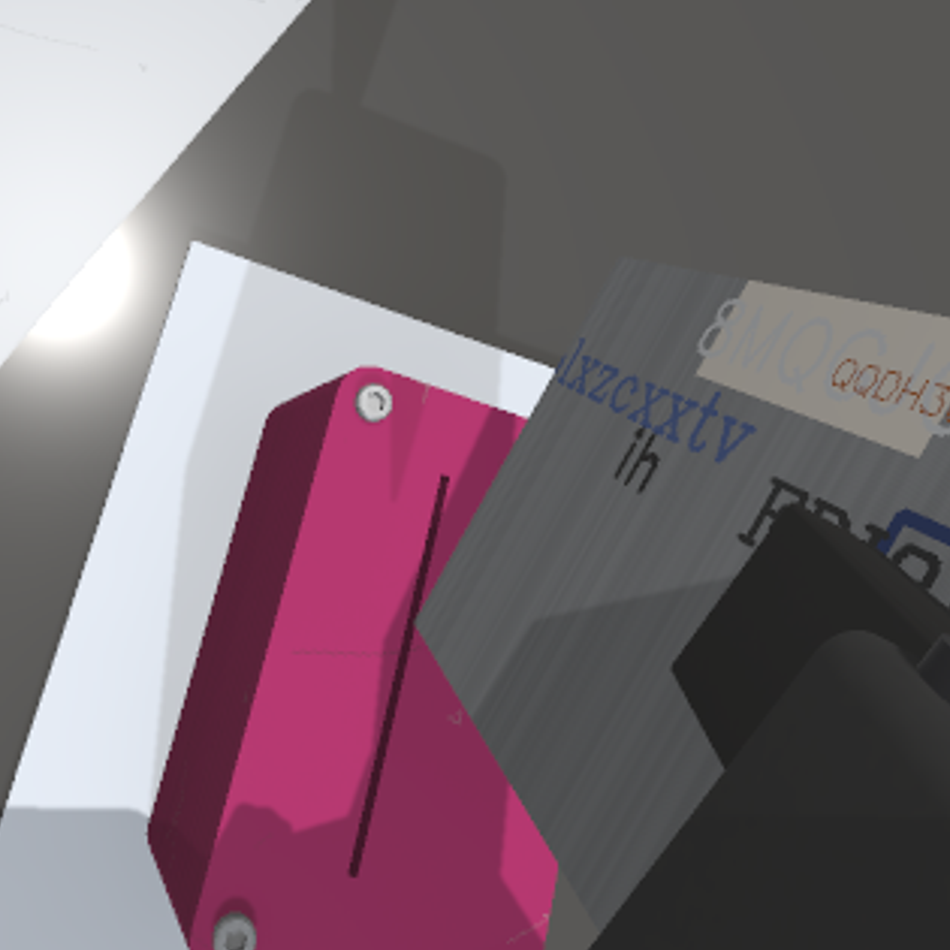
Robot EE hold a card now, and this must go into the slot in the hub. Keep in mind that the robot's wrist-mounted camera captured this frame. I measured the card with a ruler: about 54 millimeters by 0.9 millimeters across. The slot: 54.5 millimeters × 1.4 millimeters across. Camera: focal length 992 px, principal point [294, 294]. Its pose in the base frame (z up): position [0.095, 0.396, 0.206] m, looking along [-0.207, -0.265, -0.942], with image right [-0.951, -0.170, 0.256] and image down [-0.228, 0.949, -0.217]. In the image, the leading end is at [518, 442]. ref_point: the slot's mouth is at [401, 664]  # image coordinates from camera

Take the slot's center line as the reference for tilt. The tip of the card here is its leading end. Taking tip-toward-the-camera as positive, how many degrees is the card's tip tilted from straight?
-3.8 degrees
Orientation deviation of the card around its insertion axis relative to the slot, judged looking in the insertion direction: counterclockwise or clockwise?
clockwise
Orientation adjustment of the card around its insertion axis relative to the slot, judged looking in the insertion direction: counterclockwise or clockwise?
counterclockwise
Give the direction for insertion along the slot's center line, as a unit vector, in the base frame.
[0.00, 0.00, -1.00]
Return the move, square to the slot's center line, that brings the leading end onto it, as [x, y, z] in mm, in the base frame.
[3.4, 30.5, 0.0]
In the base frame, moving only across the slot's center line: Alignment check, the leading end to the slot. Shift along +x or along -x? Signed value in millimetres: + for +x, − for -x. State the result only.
3.4
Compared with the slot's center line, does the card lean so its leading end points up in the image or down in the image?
up
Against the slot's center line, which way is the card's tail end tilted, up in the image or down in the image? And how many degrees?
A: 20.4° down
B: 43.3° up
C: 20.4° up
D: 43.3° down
A
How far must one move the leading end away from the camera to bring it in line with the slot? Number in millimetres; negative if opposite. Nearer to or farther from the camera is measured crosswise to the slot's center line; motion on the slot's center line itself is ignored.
-6.2
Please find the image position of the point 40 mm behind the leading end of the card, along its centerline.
[686, 564]
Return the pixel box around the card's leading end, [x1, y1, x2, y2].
[418, 265, 619, 615]
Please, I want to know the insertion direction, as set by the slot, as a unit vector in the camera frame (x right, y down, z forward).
[-0.26, 0.22, 0.94]
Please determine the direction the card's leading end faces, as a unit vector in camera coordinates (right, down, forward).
[-0.15, -0.13, 0.98]
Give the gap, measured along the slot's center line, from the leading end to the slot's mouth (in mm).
21.0 mm
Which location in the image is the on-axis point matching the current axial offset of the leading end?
[464, 688]
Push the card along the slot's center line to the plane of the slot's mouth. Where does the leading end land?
[451, 452]
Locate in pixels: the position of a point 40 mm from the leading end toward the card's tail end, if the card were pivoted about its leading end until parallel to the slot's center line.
[725, 408]
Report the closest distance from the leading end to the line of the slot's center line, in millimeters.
30.7 mm
